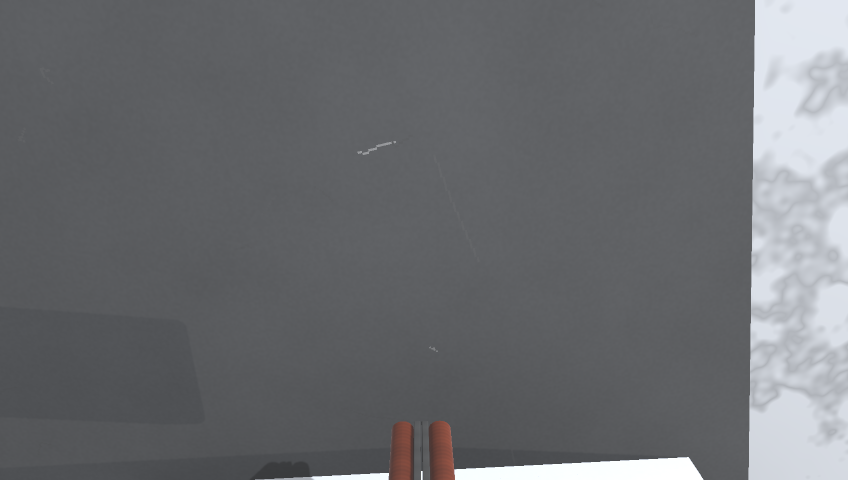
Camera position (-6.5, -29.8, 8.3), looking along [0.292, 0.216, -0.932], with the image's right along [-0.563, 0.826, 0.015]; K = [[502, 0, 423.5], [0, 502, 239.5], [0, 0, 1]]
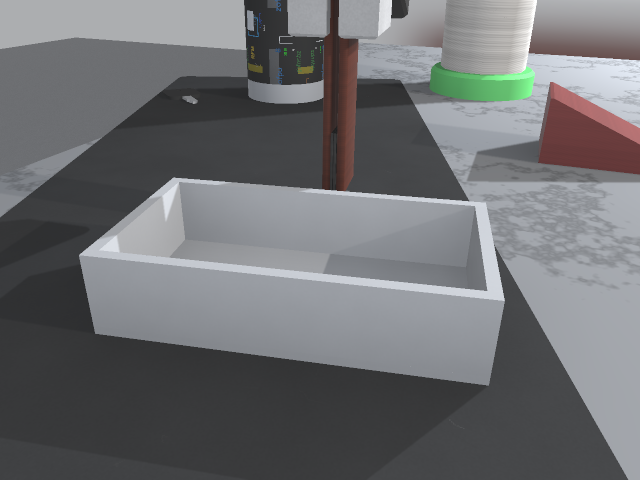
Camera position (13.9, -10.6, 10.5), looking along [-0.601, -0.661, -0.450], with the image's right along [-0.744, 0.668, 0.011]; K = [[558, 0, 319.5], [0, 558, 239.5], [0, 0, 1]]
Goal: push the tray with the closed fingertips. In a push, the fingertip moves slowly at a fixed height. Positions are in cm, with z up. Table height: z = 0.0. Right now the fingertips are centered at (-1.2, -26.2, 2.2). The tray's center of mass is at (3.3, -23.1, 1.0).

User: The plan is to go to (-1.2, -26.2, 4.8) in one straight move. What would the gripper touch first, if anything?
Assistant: Nothing
